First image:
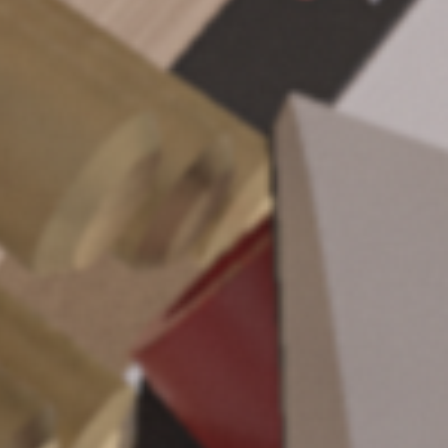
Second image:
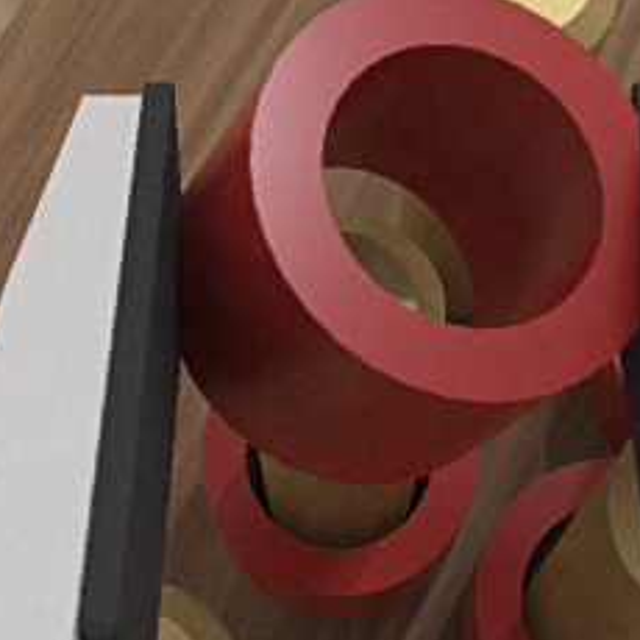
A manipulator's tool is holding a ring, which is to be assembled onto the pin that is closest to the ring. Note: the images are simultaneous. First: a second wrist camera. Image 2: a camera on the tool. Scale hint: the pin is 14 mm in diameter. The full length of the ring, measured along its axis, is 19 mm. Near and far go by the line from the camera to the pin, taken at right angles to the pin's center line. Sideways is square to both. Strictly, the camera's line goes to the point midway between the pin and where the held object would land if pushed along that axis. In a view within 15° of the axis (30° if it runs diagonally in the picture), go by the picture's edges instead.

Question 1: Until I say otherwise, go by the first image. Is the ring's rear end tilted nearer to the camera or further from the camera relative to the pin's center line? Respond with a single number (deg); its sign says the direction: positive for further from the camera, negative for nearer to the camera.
14

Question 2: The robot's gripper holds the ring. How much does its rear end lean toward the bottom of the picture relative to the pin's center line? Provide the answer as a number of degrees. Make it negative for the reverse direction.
13

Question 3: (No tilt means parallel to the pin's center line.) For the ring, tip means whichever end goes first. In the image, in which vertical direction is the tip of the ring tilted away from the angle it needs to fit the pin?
Up

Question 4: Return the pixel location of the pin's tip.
[201, 216]

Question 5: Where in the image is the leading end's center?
[236, 252]

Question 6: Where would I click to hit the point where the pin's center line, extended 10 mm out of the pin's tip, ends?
[297, 285]

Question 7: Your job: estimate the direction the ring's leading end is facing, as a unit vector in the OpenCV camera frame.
[-0.66, -0.74, 0.09]

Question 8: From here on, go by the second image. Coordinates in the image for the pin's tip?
[339, 305]

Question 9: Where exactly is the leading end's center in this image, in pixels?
[351, 291]

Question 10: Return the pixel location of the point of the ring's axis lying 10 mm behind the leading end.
[408, 236]

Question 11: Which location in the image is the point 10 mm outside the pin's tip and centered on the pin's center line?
[339, 261]

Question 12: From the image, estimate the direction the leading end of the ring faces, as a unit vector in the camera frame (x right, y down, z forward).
[-0.33, 0.43, 0.84]

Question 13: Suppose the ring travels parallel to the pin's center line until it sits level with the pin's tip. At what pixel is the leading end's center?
[350, 308]

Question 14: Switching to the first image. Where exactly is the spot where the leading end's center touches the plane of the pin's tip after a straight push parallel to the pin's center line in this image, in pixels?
[196, 224]

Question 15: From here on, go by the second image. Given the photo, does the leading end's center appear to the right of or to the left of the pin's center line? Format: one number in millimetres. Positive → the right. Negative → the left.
1
